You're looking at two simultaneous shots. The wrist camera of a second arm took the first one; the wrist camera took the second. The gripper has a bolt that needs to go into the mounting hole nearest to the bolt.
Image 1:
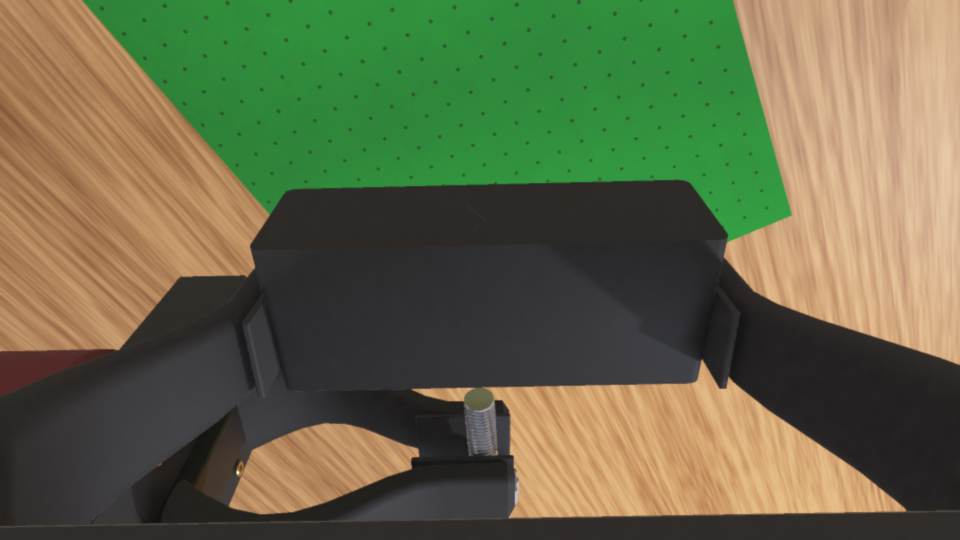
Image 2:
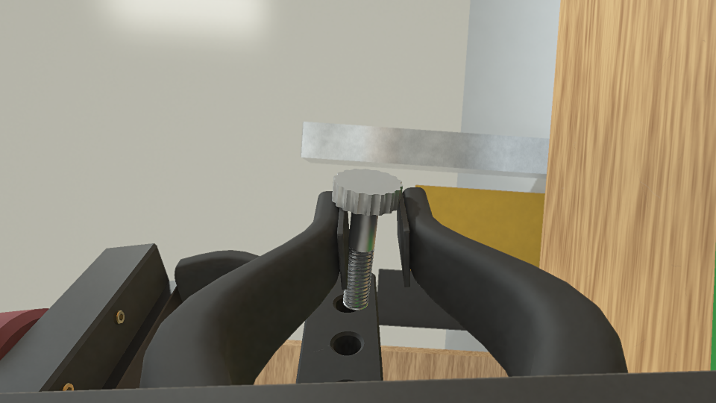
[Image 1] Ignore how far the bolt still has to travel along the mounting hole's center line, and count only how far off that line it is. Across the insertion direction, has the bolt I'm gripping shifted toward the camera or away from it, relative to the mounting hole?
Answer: It has shifted away from the camera.

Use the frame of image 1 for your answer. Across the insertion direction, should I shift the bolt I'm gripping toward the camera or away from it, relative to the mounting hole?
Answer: I should shift it toward the camera.

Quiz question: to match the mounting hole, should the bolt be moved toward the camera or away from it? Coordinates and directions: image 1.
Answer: Toward it

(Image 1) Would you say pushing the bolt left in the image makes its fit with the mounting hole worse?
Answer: Yes

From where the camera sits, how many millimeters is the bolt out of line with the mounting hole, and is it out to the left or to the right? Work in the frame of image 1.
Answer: 4 mm, to the left

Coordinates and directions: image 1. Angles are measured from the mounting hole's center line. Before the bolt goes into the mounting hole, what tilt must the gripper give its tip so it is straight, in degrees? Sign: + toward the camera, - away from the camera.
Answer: -6°

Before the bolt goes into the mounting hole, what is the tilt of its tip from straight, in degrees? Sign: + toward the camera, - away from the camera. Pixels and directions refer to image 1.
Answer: +6°
